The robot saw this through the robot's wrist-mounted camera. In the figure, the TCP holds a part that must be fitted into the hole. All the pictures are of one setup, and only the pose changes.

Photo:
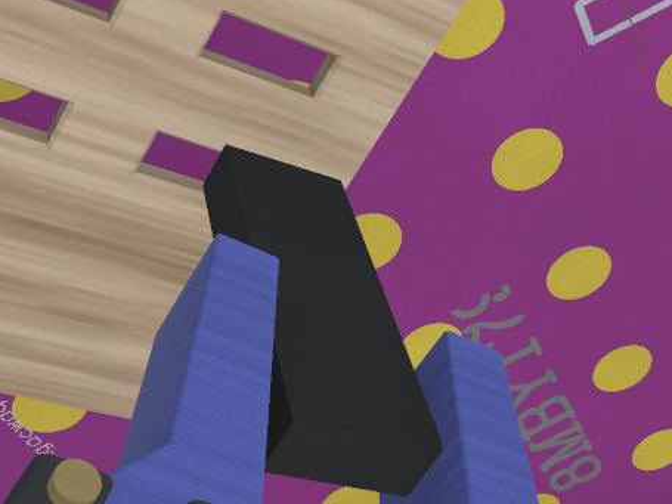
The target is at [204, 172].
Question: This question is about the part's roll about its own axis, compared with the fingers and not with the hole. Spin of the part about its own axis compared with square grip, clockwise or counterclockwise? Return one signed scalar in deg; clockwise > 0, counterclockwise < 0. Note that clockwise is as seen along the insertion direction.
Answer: -0.4
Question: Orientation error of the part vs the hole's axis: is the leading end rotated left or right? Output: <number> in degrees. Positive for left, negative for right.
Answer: 0.0
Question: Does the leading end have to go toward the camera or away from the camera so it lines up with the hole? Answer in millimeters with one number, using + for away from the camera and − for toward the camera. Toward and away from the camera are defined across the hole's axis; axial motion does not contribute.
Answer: 3.2
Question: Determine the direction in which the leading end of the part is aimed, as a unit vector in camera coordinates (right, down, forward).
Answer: [-0.22, -0.50, 0.84]

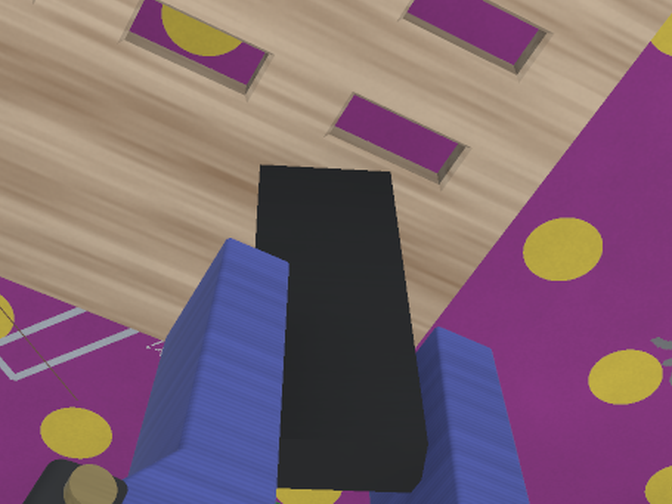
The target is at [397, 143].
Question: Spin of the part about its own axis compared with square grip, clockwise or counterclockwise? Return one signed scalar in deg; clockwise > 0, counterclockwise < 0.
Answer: -23.5
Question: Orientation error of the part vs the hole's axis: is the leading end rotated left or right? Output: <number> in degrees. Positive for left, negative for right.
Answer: 1.6
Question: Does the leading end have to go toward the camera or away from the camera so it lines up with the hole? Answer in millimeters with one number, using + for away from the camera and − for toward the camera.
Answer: -4.3
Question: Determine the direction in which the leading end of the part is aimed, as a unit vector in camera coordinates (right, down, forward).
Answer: [-0.03, -0.48, 0.88]

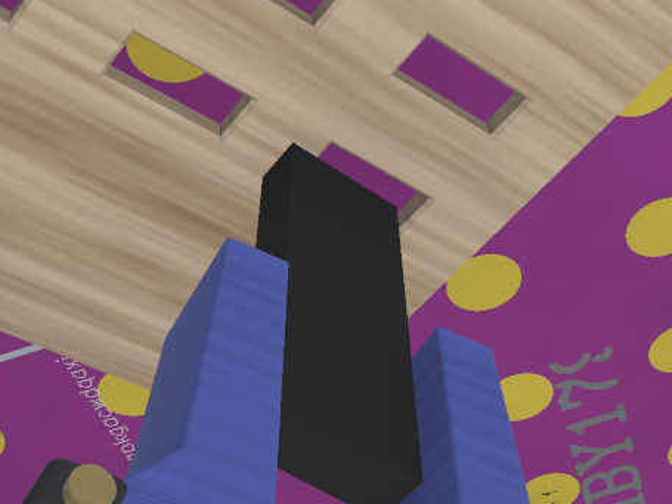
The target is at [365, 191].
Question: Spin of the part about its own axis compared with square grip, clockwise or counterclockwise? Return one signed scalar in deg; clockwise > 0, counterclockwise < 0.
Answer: 8.3
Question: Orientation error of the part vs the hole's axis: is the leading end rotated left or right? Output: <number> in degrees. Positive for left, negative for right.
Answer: -6.2
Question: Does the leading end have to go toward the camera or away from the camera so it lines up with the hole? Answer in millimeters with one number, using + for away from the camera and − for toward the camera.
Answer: 2.9
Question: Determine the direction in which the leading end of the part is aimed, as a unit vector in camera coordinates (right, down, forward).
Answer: [0.00, -0.47, 0.88]

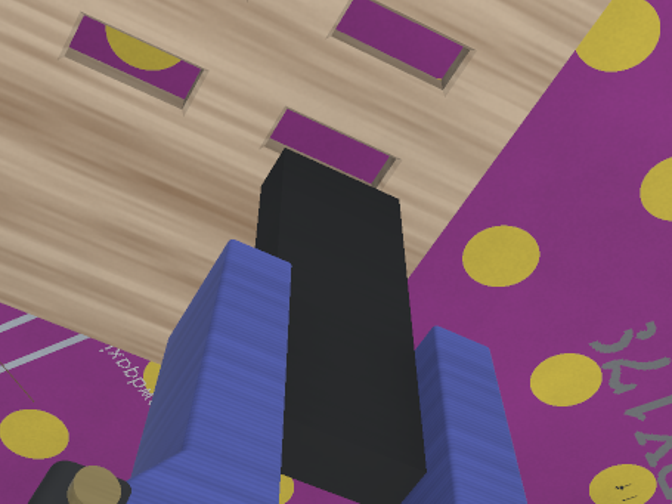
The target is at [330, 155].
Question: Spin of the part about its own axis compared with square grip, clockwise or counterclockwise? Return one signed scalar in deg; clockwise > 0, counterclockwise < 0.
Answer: 0.0
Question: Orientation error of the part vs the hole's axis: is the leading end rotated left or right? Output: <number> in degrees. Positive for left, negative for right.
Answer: 0.0
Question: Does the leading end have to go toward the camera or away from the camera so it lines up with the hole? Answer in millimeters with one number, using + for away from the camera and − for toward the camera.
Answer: 0.0
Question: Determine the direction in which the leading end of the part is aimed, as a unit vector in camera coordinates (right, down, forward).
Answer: [0.00, -0.47, 0.88]

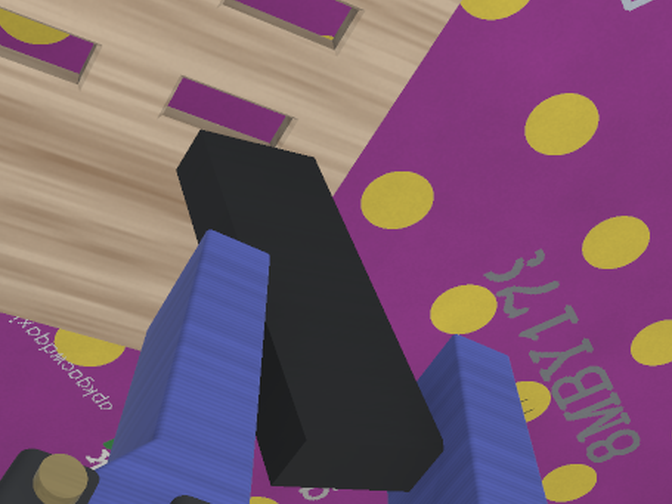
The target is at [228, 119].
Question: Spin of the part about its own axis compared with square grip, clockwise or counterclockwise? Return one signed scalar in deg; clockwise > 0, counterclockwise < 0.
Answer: 1.6
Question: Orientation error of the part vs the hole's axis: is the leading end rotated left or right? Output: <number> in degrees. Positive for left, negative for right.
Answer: 10.9
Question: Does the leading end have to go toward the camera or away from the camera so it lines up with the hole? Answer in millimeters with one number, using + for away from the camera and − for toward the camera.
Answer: 5.1
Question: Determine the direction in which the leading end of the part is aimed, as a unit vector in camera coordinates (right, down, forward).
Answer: [-0.31, -0.59, 0.75]

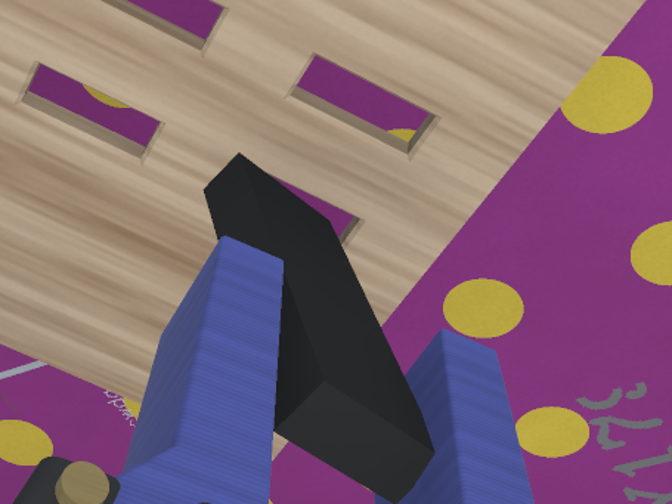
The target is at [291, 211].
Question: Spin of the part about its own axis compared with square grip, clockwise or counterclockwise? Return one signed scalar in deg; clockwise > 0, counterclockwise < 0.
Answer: 16.5
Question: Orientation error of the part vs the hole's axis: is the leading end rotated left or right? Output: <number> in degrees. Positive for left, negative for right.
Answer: 18.1
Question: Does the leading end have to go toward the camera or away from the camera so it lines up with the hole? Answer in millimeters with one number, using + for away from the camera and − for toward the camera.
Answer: 3.0
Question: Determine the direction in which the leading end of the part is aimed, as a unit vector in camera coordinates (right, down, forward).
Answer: [-0.25, -0.39, 0.89]
